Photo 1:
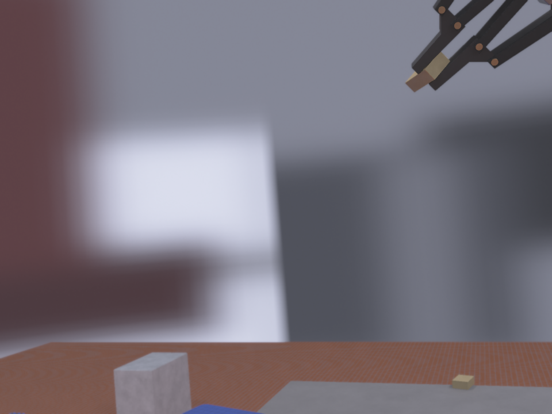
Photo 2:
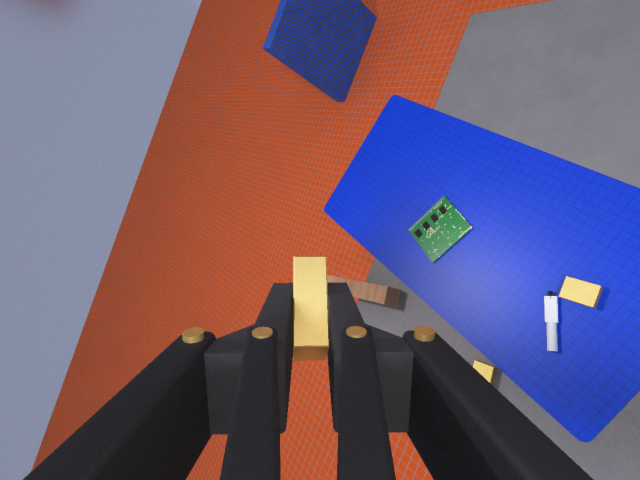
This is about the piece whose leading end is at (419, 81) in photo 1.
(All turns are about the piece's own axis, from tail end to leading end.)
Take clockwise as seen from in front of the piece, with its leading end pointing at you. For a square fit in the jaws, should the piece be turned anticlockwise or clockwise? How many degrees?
anticlockwise, 1°
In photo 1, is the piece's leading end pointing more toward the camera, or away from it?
toward
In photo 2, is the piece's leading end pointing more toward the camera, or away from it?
away
